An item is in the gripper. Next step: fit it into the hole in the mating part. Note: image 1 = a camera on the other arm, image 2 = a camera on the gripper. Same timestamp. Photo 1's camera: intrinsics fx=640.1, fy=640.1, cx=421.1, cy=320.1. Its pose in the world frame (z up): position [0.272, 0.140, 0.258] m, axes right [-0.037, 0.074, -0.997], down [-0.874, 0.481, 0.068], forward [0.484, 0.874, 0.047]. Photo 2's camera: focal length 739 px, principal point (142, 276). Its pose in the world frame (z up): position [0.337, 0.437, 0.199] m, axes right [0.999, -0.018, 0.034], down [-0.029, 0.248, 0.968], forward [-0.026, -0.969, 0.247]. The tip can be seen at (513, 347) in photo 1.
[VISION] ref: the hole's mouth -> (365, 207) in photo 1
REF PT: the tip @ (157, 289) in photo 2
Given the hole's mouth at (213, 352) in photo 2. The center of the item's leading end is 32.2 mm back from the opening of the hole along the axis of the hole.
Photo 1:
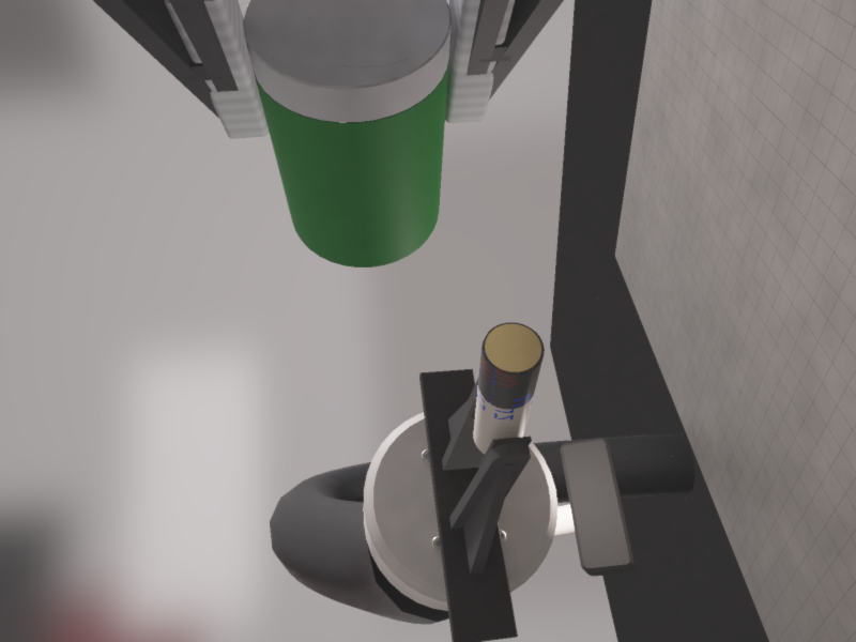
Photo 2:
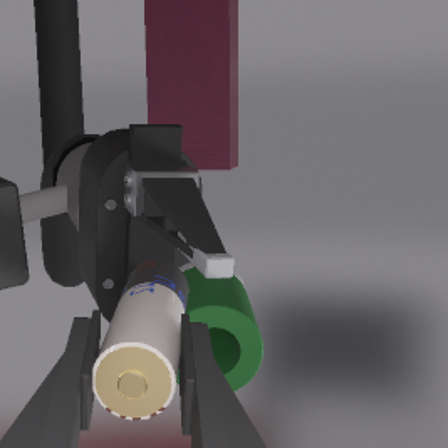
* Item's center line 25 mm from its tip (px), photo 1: (504, 397)

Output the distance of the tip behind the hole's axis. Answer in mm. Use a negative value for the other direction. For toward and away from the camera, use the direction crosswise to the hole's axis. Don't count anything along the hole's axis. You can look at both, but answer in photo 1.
-10.8

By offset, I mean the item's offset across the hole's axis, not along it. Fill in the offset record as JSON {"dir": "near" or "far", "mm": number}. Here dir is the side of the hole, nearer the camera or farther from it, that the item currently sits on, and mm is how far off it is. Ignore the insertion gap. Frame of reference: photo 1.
{"dir": "near", "mm": 10.8}
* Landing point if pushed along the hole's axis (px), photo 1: (537, 269)
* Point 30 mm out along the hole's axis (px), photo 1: (373, 288)
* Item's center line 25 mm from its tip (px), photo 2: (147, 328)

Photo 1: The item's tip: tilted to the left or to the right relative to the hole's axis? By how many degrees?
3.1 degrees left
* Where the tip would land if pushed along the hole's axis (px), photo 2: (157, 247)
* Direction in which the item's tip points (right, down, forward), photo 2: [0.10, -0.30, 0.95]
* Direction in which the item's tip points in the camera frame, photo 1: [-0.03, -0.56, -0.83]
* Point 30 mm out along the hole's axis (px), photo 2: (222, 404)

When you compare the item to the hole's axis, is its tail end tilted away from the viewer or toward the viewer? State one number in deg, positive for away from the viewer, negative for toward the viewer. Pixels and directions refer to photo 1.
-4.5

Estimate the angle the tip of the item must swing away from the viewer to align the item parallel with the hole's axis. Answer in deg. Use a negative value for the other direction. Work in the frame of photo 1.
-4.5

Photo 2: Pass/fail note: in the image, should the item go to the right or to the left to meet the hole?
To the right

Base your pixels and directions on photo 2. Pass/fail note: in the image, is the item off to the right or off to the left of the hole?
Off to the left

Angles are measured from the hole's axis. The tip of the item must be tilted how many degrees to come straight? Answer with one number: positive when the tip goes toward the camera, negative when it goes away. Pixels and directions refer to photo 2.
+2.9°

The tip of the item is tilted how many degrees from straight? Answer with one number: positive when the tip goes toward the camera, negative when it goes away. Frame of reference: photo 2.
-2.9°
